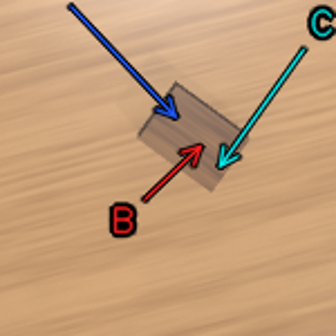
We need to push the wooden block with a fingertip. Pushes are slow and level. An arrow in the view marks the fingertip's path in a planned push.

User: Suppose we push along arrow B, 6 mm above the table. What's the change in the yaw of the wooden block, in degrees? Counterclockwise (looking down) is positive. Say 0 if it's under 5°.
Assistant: 31
